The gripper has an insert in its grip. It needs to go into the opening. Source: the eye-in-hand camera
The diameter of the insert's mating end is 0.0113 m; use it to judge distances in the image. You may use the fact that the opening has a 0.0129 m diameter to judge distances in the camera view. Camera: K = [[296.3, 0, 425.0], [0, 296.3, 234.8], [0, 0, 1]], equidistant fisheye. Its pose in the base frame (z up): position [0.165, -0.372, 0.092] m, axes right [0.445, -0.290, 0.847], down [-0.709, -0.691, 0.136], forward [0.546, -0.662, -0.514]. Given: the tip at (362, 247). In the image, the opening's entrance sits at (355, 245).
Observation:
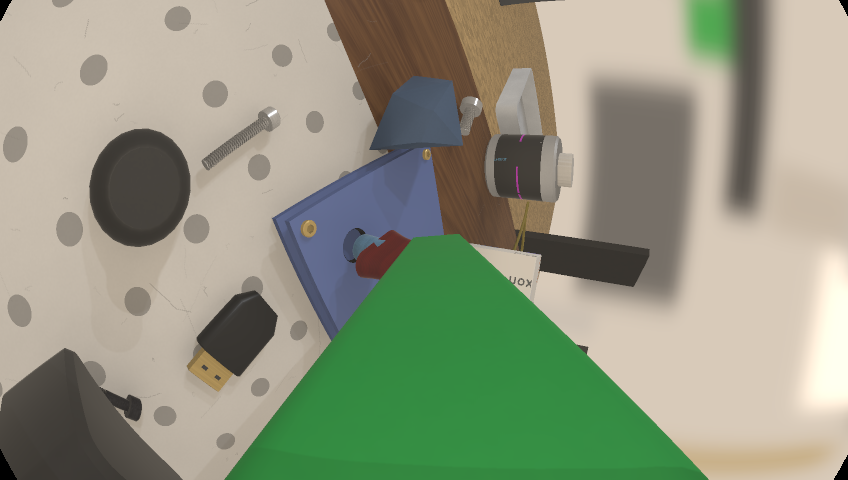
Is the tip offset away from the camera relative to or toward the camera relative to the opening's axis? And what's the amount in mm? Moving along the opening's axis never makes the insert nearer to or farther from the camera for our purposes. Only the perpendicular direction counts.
away, 2 mm

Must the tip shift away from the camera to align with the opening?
no

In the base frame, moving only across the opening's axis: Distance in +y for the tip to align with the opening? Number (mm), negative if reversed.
+2

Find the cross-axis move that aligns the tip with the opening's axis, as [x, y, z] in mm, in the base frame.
[-1.1, 2.1, 0.0]

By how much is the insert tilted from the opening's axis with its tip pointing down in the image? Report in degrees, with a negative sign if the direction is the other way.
-5

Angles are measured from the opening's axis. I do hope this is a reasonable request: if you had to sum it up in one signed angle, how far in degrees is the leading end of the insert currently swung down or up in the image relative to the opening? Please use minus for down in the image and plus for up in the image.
+5°

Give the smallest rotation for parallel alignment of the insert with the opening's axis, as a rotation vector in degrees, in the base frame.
[-1, 5, 0]

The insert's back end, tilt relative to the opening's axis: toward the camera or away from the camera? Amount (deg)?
toward, 1°

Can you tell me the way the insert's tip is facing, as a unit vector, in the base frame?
[0.08, 0.03, -1.00]

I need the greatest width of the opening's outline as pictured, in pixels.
33 px

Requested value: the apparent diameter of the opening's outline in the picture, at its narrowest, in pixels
23 px

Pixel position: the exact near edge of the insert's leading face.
(353, 245)

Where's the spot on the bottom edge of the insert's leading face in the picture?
(359, 260)

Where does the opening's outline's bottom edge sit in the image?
(352, 261)

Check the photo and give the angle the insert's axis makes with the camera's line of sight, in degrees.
47°

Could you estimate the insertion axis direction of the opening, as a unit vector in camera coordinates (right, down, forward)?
[-0.85, -0.14, 0.51]

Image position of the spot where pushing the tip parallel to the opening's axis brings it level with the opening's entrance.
(359, 247)

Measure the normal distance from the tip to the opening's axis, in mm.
2 mm

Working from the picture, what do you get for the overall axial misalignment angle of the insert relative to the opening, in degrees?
5°
